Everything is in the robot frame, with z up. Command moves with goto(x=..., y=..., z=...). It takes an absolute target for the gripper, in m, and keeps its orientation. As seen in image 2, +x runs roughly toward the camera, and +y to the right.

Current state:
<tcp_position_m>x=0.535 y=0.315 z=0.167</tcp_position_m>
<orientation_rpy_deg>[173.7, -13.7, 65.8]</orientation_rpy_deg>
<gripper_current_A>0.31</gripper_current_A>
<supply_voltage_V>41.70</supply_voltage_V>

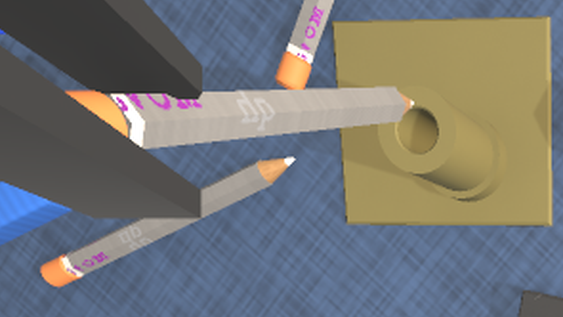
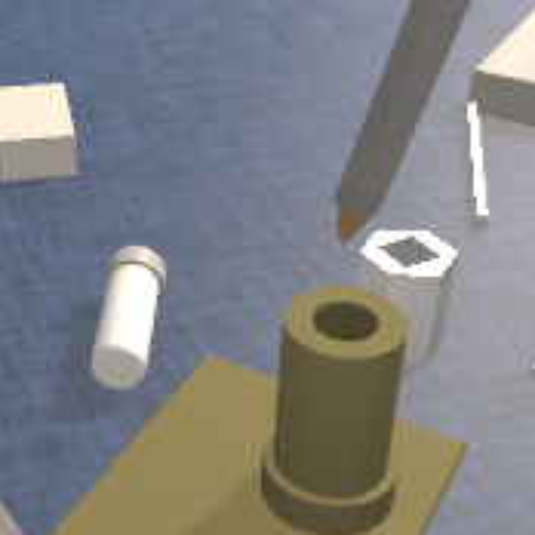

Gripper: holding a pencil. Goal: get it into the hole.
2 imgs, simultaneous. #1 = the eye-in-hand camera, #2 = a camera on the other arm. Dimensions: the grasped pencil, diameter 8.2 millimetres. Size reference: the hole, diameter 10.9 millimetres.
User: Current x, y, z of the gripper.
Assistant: x=0.535 y=0.315 z=0.167

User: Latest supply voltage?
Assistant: 41.70 V

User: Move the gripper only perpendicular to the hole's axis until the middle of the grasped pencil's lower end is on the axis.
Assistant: goto(x=0.540, y=0.317, z=0.167)

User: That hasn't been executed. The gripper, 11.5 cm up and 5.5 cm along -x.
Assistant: goto(x=0.480, y=0.315, z=0.282)
